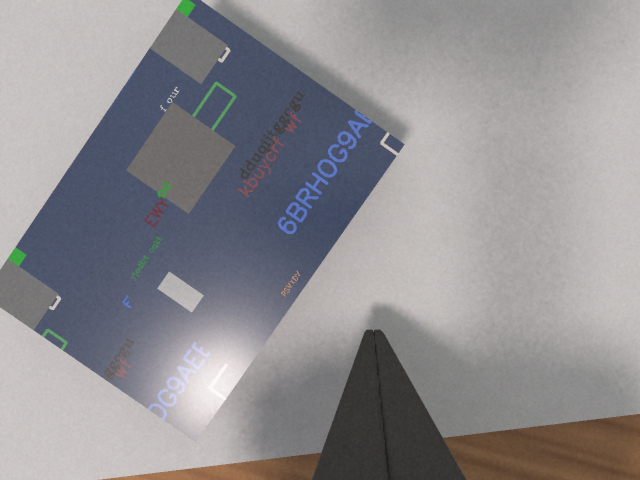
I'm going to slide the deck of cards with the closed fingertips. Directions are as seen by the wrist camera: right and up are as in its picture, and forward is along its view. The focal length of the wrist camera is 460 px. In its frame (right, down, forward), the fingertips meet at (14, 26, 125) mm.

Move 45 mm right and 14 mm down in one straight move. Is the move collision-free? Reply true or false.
true

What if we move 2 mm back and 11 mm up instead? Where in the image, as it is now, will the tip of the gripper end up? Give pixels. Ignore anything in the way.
(373, 294)

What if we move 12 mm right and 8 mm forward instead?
(411, 328)
